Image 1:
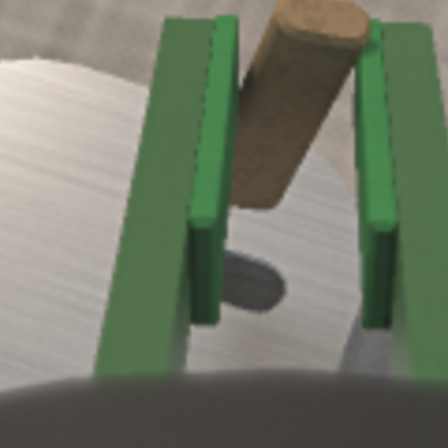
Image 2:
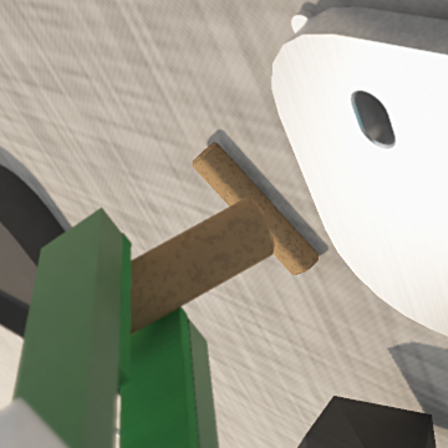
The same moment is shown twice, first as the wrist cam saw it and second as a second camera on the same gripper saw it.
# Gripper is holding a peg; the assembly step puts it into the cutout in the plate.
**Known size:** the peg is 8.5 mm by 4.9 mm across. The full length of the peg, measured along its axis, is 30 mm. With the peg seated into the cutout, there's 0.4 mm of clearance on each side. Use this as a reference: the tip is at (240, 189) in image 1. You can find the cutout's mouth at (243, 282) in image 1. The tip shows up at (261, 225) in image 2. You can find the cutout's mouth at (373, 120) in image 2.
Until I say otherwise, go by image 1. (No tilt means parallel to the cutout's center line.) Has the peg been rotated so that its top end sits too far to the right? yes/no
yes
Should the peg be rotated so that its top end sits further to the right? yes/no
no
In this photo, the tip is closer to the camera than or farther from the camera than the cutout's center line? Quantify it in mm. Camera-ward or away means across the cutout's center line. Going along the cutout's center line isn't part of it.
2.0 mm farther
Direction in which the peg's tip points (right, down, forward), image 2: [0.85, -0.49, 0.20]
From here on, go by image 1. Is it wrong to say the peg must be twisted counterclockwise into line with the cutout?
Yes
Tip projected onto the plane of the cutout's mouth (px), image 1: (246, 266)
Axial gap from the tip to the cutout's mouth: 21.0 mm
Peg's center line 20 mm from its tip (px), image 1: (293, 81)
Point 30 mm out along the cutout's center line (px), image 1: (235, 169)
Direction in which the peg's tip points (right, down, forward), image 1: [-0.27, 0.46, 0.85]
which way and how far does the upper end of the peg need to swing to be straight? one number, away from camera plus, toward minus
-4°
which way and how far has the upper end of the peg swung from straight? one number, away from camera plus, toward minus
+4°
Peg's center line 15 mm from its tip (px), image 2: (166, 278)
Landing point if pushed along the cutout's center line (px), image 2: (363, 119)
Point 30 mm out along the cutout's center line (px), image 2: (225, 274)
